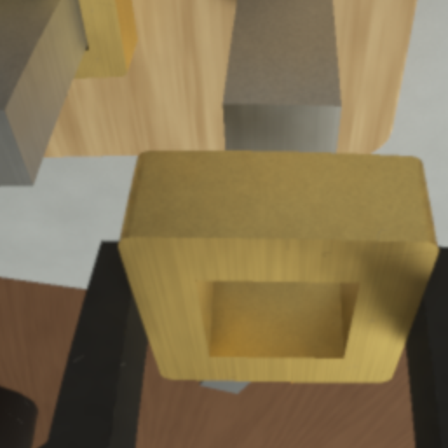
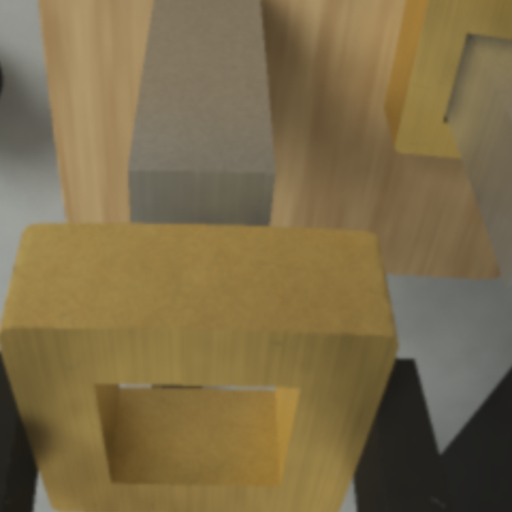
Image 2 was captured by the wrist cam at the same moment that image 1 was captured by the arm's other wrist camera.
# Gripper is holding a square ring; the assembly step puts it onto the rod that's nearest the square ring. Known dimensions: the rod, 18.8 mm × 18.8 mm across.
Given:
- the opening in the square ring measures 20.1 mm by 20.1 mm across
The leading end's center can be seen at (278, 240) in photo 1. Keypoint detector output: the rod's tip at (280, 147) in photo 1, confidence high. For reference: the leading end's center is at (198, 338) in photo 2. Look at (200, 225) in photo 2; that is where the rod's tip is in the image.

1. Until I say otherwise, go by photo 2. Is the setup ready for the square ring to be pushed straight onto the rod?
Yes. It's lined up and straight, so push it straight on.

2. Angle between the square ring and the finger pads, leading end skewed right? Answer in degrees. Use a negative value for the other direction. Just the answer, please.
0
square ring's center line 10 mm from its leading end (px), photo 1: (277, 297)
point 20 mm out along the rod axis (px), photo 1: (278, 242)
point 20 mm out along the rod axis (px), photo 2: (197, 340)
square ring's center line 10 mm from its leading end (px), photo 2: (196, 408)
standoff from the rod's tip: 19.7 mm
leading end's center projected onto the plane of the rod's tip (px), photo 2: (200, 225)
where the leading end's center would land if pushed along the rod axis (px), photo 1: (280, 147)
